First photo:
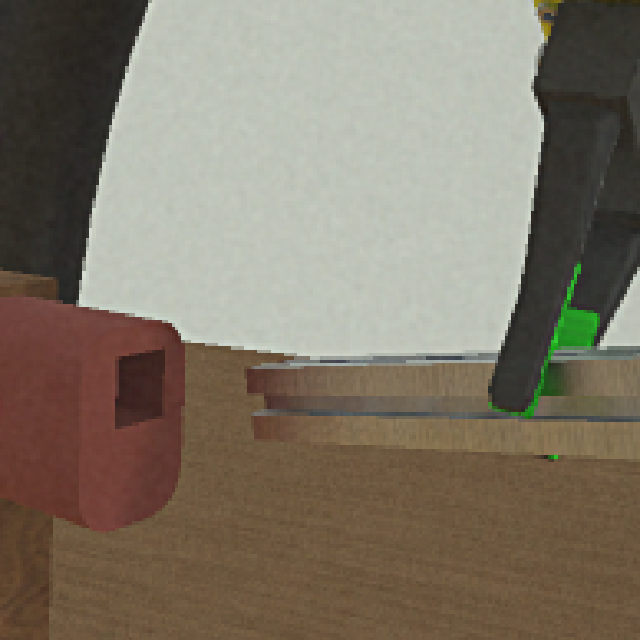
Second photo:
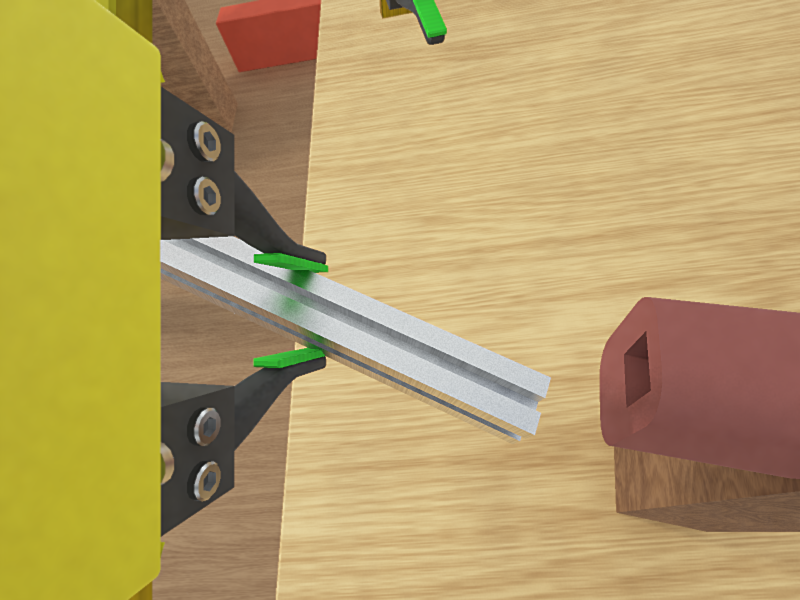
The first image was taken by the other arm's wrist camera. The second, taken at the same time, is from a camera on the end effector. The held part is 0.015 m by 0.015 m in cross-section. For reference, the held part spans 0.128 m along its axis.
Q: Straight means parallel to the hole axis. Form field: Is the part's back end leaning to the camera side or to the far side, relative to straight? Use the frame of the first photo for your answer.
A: The back end leans 16° to the camera side.
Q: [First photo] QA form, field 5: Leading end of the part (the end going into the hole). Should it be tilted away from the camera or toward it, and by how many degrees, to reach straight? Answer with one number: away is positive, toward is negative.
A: -16°
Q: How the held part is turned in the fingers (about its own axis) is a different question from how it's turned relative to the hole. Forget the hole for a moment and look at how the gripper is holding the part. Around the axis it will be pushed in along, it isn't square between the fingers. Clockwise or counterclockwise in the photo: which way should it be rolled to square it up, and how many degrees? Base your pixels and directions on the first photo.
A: clockwise, 29 degrees
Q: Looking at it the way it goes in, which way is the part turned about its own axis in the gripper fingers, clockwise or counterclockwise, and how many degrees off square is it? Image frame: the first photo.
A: 29° counterclockwise
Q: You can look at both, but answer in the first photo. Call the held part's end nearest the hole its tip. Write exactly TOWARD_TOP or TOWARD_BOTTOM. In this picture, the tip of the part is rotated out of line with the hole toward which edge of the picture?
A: TOWARD_BOTTOM
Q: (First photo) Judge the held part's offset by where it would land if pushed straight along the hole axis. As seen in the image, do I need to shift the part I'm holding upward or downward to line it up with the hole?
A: downward
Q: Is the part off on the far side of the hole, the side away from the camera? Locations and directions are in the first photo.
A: Yes
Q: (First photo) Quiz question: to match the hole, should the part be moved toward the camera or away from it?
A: Toward it
